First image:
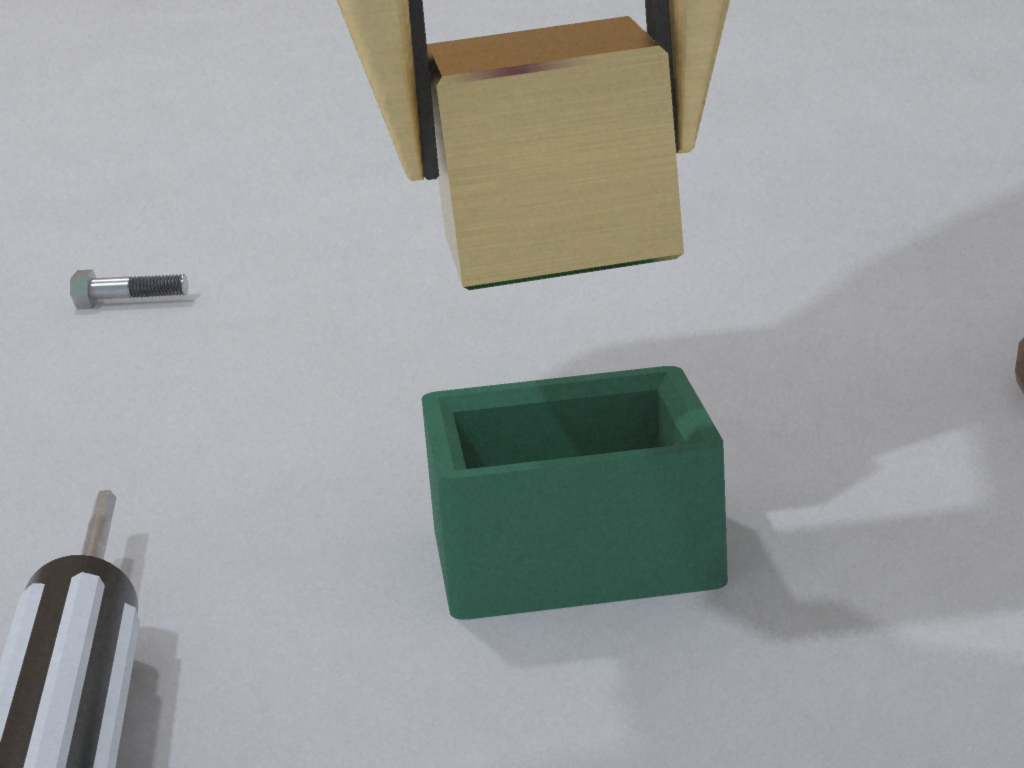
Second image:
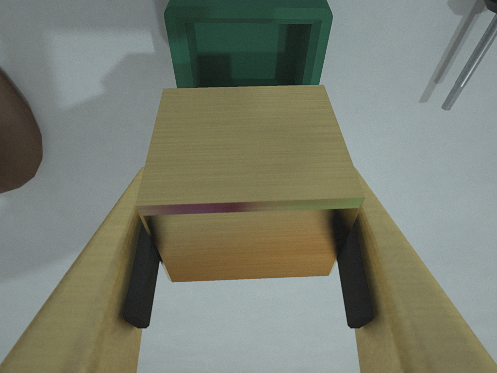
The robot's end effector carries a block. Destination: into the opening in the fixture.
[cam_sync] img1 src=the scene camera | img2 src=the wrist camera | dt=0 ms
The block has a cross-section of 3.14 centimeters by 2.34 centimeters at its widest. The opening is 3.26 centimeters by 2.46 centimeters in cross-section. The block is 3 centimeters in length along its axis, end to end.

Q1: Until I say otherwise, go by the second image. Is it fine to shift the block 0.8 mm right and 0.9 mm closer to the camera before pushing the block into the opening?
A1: No. That move goes the wrong way. Tilt the block's rear end 2° left, pivoting on its leading end. Move the block 0.8 mm right and 0.9 mm farther from the camera. Then push it straight in.
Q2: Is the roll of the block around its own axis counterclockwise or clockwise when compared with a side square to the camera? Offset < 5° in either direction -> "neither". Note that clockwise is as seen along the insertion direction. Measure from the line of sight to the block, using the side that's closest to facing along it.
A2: neither
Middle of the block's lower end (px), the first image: (561, 251)
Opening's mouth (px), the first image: (566, 418)
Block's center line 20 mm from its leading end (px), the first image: (547, 117)
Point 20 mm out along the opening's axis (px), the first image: (557, 293)
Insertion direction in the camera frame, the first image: [0.07, 0.93, 0.37]
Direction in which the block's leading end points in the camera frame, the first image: [0.11, 0.92, 0.38]
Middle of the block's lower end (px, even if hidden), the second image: (244, 130)
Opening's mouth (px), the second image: (247, 71)
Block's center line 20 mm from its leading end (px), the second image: (248, 200)
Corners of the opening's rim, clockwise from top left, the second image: (183, 25), (312, 27), (299, 108), (195, 107)
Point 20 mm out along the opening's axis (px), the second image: (248, 115)
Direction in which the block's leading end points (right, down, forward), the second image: [-0.04, -0.76, 0.65]
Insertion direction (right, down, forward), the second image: [0.00, -0.77, 0.64]
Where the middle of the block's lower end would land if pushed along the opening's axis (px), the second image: (245, 68)
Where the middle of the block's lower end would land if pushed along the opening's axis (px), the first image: (572, 420)
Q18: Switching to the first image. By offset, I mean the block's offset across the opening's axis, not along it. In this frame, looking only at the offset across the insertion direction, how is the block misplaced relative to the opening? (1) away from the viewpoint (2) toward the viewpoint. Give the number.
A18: 2
